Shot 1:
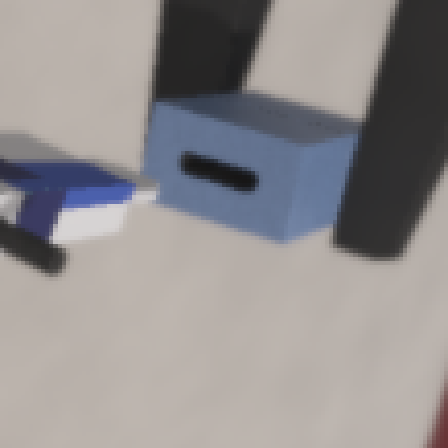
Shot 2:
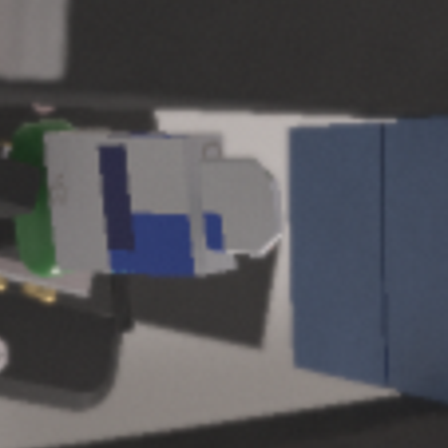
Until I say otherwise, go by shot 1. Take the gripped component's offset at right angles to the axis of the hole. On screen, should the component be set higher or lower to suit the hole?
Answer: lower

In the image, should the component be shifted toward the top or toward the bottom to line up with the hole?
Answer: Toward the bottom

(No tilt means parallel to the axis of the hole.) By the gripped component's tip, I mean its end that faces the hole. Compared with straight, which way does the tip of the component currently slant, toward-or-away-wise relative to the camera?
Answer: Away from the camera

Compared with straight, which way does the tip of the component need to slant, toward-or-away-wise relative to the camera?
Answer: Toward the camera

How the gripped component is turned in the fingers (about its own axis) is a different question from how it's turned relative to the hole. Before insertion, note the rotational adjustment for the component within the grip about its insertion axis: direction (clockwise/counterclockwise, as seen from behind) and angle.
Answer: Counterclockwise, 21°

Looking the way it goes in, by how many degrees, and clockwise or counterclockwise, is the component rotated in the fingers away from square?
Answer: It's rotated 21° clockwise away from square.

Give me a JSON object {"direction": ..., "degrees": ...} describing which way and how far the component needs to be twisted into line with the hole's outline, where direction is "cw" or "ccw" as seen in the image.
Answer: {"direction": "ccw", "degrees": 6}

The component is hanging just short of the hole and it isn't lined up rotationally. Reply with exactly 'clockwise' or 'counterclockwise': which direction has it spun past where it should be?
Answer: clockwise

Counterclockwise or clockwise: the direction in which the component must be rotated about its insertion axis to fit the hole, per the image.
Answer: counterclockwise

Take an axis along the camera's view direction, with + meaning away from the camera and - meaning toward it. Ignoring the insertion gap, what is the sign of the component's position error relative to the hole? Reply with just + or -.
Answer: +

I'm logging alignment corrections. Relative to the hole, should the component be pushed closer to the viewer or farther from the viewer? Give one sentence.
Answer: It should be pushed closer to the viewer.

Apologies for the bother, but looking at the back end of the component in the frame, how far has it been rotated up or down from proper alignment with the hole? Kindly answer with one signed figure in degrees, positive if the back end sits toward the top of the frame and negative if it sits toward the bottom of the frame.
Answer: +4°

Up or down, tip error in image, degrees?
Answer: Down 4°

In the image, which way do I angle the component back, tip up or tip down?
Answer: Tip up
